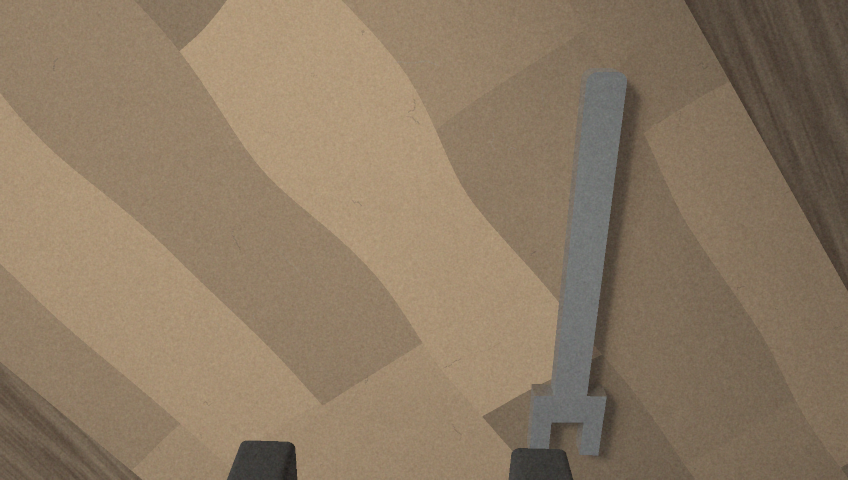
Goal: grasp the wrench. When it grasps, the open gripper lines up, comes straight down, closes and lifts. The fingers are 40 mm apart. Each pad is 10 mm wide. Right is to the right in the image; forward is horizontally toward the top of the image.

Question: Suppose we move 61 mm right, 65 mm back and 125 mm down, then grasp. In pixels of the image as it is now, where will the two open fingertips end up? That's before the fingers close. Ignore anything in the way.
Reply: (518, 368) and (616, 371)

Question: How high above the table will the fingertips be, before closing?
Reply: 5 mm

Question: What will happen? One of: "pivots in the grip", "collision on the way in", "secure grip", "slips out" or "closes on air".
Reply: secure grip

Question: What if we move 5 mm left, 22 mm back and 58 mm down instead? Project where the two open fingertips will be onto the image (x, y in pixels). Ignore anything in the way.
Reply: (322, 380) and (463, 384)

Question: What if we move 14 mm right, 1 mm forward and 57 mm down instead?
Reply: (389, 309) and (538, 313)

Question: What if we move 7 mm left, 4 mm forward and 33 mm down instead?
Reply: (293, 352) and (465, 357)
